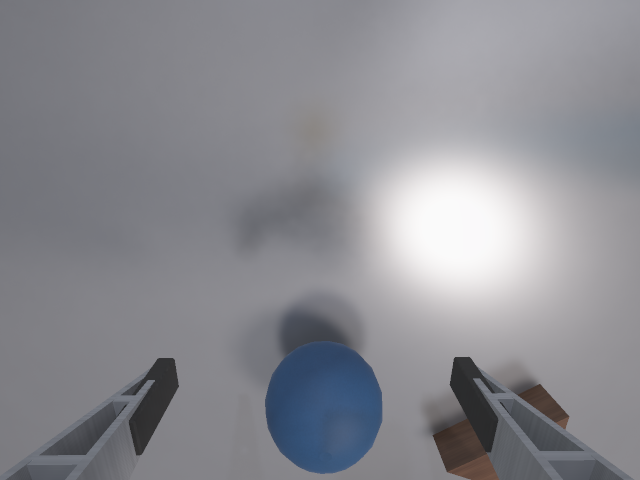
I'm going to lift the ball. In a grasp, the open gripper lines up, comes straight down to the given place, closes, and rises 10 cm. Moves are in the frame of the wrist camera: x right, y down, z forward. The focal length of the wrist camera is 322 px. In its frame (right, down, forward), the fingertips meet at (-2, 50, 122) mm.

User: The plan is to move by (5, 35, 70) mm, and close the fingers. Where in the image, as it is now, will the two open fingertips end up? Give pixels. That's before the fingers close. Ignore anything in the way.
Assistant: (238, 382) and (411, 382)

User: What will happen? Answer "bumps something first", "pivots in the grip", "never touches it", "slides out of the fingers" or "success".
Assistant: success

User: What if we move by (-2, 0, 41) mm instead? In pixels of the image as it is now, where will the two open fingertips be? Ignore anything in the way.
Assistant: (209, 338) and (413, 338)

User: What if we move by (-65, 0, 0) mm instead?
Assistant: (5, 372) and (281, 371)
